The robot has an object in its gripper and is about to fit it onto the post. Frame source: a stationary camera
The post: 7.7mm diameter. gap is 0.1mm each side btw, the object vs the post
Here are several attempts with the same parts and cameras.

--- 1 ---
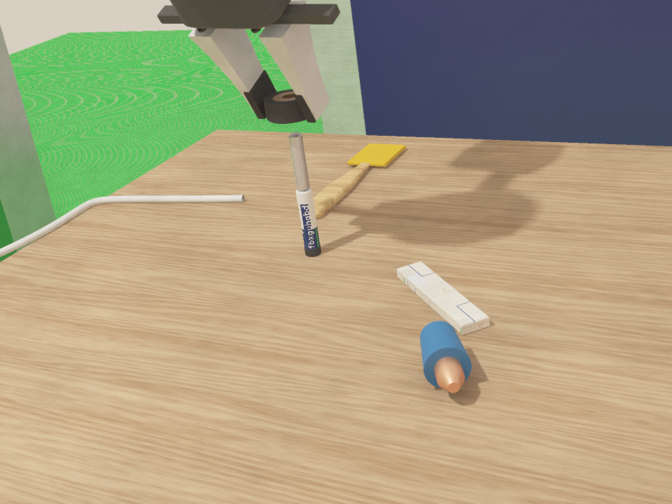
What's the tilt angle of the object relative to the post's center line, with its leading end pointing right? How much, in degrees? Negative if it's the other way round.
0
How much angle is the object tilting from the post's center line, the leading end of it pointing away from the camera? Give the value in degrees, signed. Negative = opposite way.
0
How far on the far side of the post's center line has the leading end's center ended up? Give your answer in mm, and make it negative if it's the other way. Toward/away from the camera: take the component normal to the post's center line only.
0.0
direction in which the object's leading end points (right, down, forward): [0.12, 0.89, 0.43]

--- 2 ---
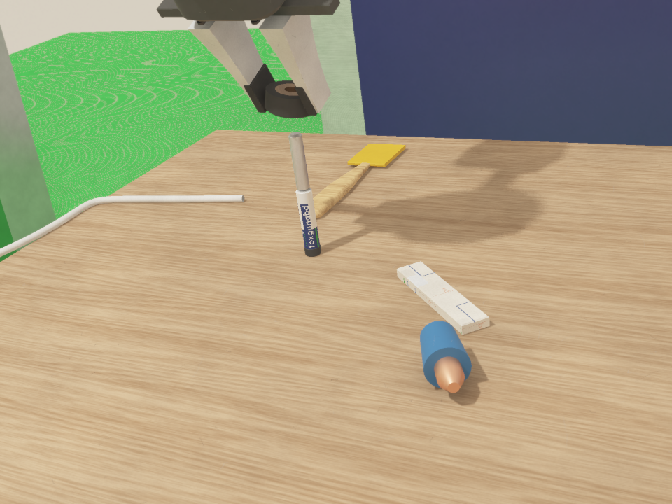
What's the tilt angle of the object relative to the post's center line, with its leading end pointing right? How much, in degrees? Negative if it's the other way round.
-11
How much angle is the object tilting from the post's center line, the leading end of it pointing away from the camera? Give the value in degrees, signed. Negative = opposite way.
6
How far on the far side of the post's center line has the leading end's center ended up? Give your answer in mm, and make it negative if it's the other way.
0.0
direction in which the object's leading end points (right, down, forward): [-0.07, 0.86, 0.51]

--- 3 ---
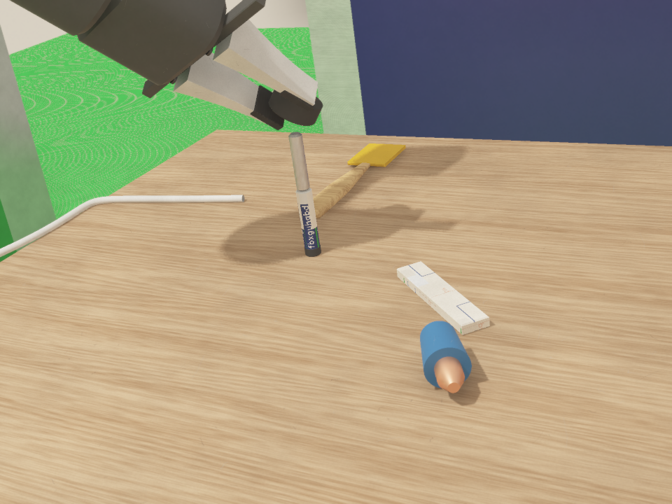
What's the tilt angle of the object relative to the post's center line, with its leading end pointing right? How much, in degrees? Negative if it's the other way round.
-31
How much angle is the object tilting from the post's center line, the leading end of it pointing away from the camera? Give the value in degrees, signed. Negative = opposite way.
8
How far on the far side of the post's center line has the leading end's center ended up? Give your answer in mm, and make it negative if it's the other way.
7.6
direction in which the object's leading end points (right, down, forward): [-0.41, 0.79, 0.45]
